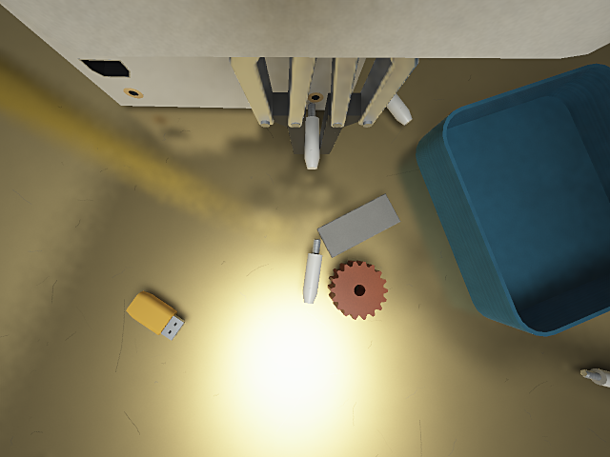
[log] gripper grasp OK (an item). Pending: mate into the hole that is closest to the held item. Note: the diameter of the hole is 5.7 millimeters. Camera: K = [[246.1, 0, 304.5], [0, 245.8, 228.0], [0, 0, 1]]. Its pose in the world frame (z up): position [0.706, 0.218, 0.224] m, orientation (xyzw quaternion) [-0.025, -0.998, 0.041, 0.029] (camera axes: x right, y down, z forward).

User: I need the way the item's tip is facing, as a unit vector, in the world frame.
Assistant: [-0.04, -1.00, 0.08]
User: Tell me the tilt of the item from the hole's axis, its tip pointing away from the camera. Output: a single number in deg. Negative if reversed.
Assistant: -5
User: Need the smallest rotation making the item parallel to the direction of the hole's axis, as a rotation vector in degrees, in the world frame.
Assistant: [5, 0, 0]
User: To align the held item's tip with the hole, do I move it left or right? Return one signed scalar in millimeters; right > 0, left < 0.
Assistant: 2.7
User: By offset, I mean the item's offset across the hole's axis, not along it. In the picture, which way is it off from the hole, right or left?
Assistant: left
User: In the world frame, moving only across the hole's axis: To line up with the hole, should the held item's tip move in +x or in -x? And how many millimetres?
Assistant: 2.7 mm -x
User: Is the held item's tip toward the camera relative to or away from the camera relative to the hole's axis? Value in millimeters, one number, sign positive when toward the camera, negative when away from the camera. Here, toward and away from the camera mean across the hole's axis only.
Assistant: -0.1
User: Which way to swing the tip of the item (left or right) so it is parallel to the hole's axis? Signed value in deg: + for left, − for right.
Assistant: 1
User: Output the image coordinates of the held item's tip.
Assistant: x=311, y=104
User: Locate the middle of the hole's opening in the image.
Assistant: x=315, y=97
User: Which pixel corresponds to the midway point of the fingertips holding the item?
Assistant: x=311, y=146
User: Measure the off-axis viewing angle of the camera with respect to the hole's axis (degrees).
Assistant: 57
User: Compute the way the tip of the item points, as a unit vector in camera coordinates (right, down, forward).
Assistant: [0.00, -1.00, 0.00]
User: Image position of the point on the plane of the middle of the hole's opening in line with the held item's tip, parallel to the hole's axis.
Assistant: x=311, y=97
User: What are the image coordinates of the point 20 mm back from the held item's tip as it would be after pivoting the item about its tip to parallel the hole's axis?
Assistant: x=312, y=131
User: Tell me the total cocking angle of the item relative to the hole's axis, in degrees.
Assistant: 5
